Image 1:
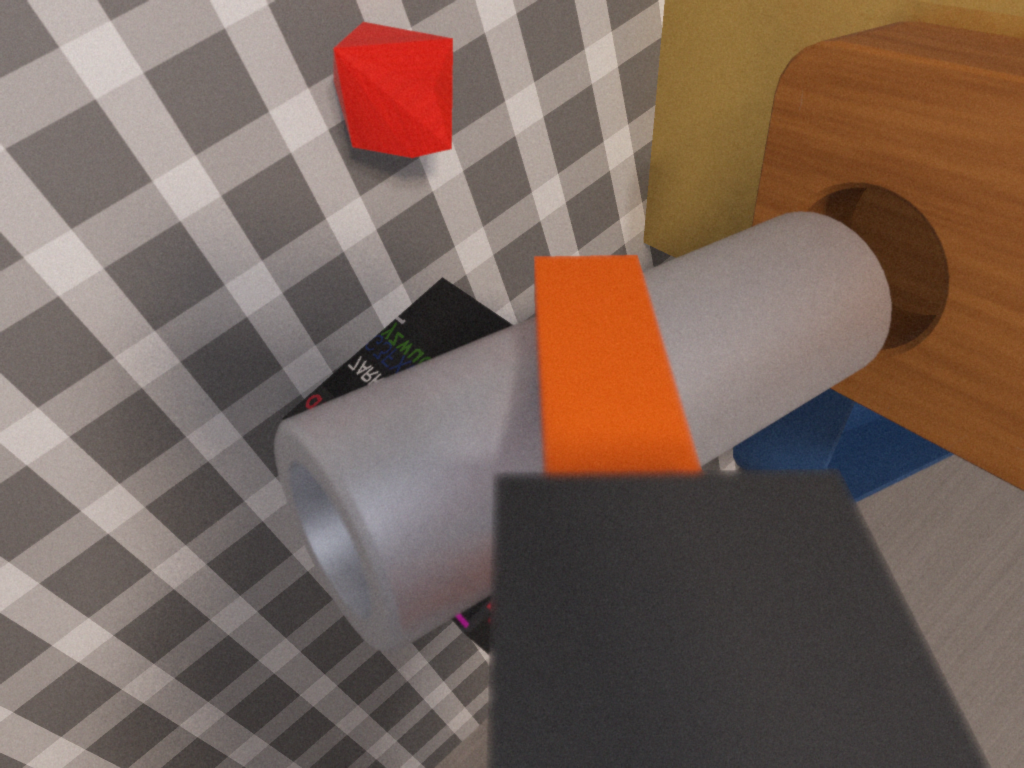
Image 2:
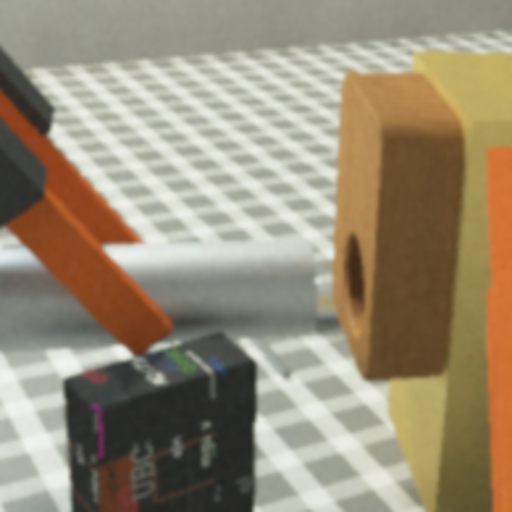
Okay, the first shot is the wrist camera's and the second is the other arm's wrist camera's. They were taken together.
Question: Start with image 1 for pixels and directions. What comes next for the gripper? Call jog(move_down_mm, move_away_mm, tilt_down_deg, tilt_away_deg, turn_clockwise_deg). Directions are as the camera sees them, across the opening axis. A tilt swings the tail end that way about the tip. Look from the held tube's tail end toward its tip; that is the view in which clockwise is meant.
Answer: jog(0.0, -0.1, 0, 0, 0)
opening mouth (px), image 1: (857, 273)
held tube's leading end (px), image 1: (808, 297)
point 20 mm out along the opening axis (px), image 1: (773, 315)
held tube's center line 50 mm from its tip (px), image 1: (538, 434)
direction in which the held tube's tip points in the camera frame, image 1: [0.80, -0.36, 0.48]
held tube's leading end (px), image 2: (309, 286)
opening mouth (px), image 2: (354, 284)
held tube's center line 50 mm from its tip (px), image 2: (107, 296)
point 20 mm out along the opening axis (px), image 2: (277, 288)
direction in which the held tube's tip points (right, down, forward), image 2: [0.96, -0.04, 0.28]
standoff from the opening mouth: 11.8 mm
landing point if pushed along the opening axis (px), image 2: (354, 284)
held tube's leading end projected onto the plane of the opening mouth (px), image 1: (856, 273)
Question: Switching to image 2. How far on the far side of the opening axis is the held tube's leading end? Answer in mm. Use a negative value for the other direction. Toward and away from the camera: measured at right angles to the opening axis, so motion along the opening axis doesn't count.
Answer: 0.0
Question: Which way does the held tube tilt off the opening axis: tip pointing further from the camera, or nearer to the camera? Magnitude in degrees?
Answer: further, 0.2°
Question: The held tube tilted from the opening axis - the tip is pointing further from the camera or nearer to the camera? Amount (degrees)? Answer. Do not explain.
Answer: further, 0.2°
